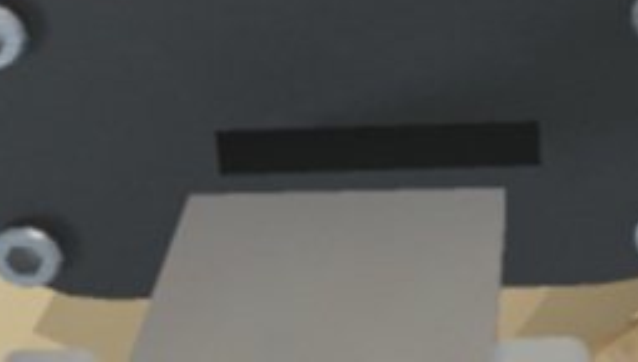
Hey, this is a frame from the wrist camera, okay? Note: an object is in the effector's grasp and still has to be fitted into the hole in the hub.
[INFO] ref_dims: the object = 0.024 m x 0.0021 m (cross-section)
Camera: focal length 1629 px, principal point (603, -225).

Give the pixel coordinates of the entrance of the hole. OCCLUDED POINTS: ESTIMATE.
(378, 148)
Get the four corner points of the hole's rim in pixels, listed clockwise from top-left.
(214, 130), (539, 120), (540, 165), (220, 175)
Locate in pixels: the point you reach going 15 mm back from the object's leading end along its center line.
(320, 330)
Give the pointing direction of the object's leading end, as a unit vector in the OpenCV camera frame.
[-0.02, -0.34, 0.94]
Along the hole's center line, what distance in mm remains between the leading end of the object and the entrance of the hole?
7.4 mm
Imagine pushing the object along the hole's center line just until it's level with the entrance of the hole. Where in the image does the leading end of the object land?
(360, 147)
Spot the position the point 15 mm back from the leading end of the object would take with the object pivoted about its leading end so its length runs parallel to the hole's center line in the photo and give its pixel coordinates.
(320, 330)
